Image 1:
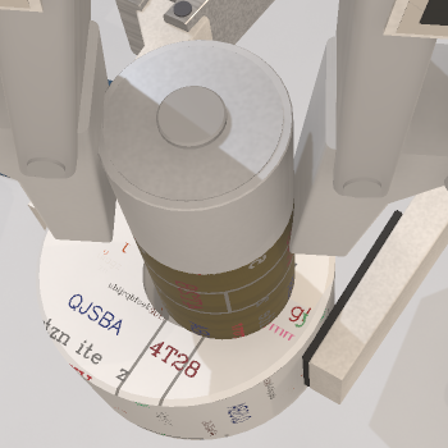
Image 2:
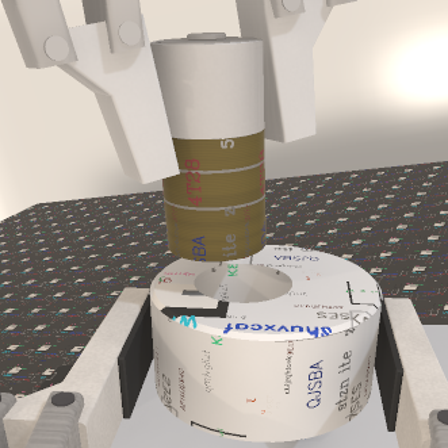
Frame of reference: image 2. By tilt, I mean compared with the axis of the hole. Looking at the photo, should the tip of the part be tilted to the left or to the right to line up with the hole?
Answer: To the left.
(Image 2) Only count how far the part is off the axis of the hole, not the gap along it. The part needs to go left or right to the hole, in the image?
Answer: Right
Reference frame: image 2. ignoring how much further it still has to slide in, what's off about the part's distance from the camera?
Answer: it's too far
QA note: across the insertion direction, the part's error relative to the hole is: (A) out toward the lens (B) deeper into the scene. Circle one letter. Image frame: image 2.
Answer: B
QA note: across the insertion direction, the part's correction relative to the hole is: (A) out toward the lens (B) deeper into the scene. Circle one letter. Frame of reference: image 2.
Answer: A
